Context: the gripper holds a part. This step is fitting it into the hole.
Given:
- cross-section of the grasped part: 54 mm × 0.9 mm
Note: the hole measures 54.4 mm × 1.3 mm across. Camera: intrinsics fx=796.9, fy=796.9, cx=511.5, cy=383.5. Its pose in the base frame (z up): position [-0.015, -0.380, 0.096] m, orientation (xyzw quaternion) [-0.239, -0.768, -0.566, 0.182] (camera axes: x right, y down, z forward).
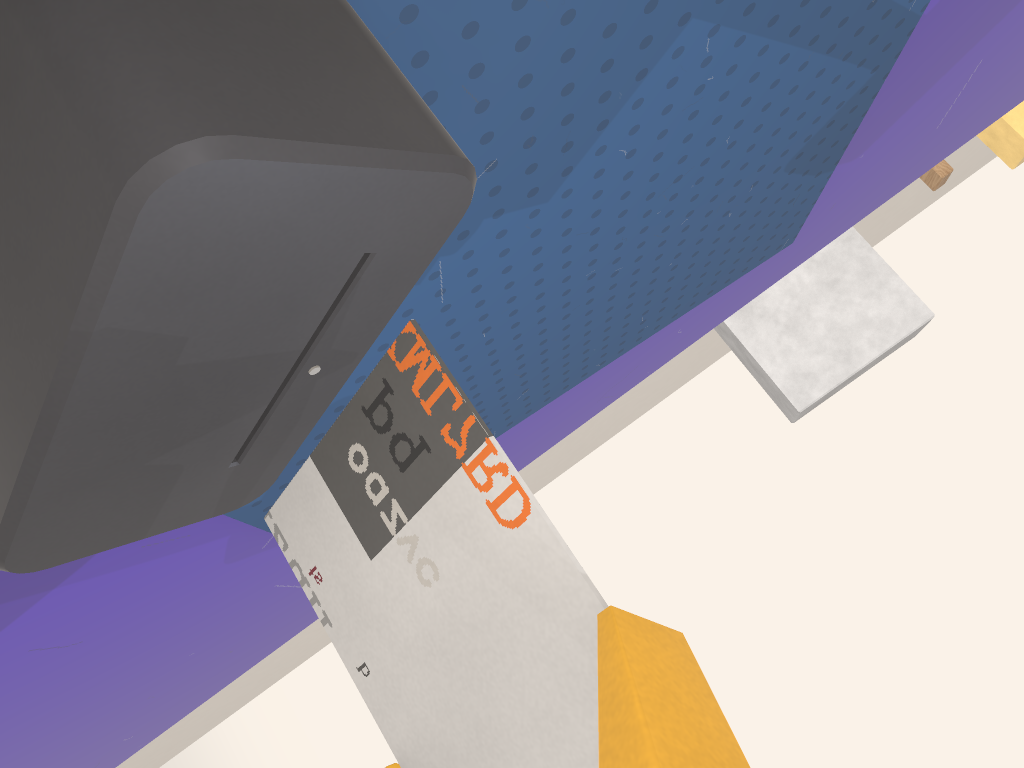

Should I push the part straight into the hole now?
Yes. It's lined up and straight, so push it straight in.
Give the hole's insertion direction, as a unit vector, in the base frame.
[0.00, 0.00, -1.00]
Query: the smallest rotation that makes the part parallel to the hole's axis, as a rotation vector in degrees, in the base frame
[0, 0, 0]
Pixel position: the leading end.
(329, 430)
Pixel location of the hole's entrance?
(293, 372)
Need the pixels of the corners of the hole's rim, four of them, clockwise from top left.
(362, 260), (369, 260), (240, 460), (233, 462)
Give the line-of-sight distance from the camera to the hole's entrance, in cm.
13.4 cm
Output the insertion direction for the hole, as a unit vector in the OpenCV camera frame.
[-0.55, -0.78, 0.29]
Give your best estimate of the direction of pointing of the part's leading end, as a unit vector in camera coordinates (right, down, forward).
[-0.55, -0.78, 0.29]
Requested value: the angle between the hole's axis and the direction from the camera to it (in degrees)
64 degrees
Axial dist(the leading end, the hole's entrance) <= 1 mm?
No
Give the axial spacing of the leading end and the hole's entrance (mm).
11.7 mm
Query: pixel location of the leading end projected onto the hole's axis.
(328, 430)
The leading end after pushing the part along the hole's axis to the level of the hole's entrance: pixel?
(294, 372)
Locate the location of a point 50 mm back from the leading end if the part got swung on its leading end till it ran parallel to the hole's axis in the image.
(503, 717)
